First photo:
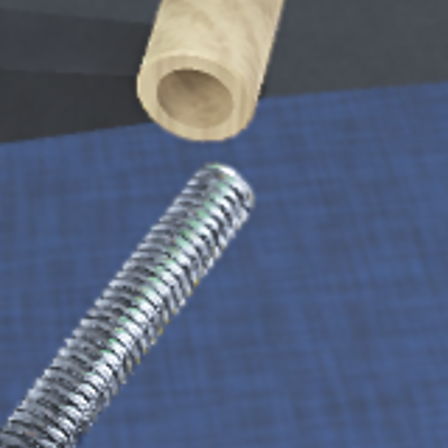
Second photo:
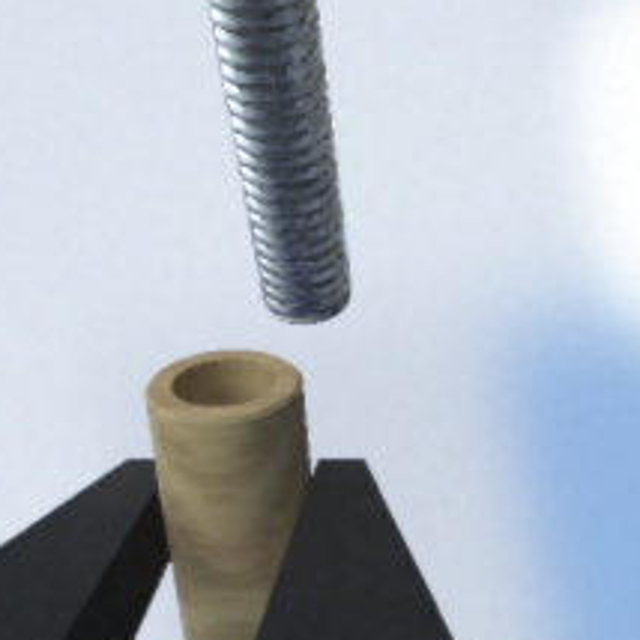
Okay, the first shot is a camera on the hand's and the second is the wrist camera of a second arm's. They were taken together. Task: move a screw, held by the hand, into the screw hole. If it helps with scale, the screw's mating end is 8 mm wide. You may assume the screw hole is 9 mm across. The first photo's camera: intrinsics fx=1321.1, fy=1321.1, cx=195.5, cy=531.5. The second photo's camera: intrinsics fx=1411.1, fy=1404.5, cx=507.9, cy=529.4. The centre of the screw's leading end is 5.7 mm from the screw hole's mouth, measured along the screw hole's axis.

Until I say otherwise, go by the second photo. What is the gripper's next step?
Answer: Tilt the screw's back end 4° right and 18° away from the camera, pivoting on its leading end. Shift the screw 8.0 mm left and 3.8 mm toward the camera. Then guide it straight in.
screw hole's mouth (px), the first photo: (194, 99)
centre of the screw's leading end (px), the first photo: (226, 189)
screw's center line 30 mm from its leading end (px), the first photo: (85, 375)
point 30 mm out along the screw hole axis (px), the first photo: (132, 313)
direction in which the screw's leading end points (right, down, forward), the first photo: [0.51, -0.76, 0.39]
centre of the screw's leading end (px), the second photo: (308, 296)
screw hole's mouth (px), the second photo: (223, 382)
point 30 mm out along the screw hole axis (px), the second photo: (179, 26)
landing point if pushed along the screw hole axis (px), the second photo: (313, 355)
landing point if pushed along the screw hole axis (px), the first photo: (236, 152)
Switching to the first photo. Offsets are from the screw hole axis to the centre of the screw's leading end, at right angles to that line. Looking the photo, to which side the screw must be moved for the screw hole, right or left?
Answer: Left
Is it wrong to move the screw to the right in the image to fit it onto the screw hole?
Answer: Yes
